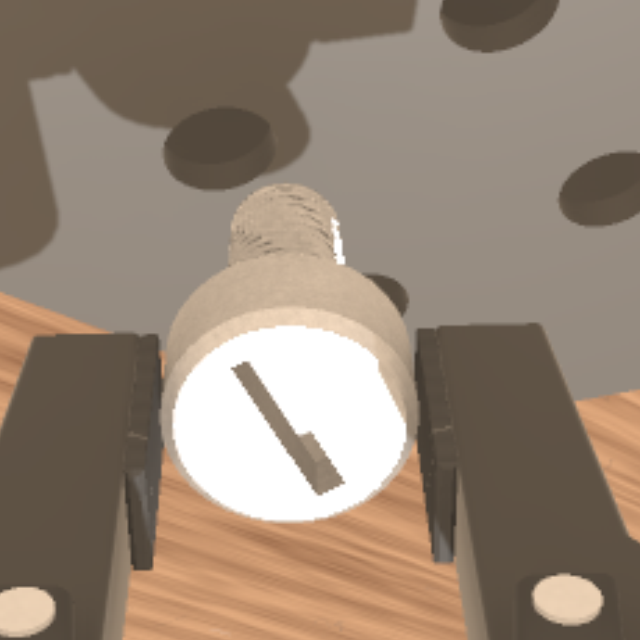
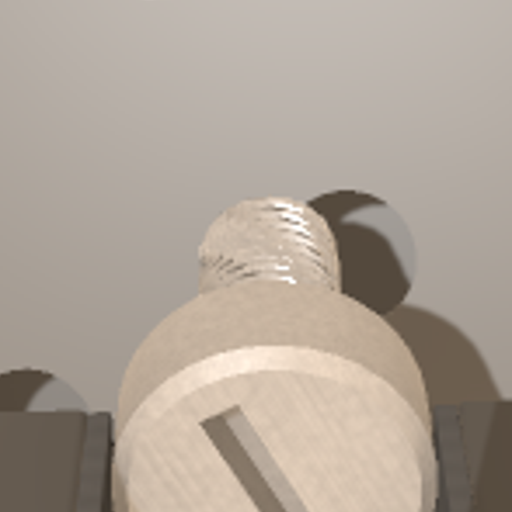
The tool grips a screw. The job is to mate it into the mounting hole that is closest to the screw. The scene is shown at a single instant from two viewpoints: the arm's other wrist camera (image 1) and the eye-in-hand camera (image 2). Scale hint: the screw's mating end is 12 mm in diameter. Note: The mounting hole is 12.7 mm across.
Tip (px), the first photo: (285, 230)
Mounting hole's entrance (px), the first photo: (220, 150)
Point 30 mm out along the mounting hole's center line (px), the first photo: (256, 362)
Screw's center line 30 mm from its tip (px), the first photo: (288, 379)
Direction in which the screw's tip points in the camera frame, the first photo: [-0.01, -0.54, 0.84]
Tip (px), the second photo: (268, 256)
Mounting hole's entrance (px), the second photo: (346, 260)
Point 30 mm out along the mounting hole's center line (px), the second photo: (311, 301)
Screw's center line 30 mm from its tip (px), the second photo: (273, 439)
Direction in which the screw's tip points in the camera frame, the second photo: [-0.01, -0.54, 0.84]
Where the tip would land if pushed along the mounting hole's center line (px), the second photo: (284, 243)
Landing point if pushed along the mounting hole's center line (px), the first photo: (270, 154)
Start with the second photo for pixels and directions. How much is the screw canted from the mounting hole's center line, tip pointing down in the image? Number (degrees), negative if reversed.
-20
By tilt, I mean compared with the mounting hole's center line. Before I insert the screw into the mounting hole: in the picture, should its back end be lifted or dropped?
Lifted
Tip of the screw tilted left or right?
Left
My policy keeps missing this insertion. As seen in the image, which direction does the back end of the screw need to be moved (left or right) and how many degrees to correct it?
Left, 7 degrees
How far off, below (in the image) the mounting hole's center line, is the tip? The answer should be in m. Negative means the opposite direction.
-0.0015
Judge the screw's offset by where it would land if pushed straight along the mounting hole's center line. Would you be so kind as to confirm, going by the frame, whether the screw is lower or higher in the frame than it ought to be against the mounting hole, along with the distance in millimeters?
Higher, 1.5 mm
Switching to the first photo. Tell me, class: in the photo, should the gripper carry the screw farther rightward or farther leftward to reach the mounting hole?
It should carry it farther leftward.
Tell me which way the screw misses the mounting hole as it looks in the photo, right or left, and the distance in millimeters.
Right, 5.4 millimeters
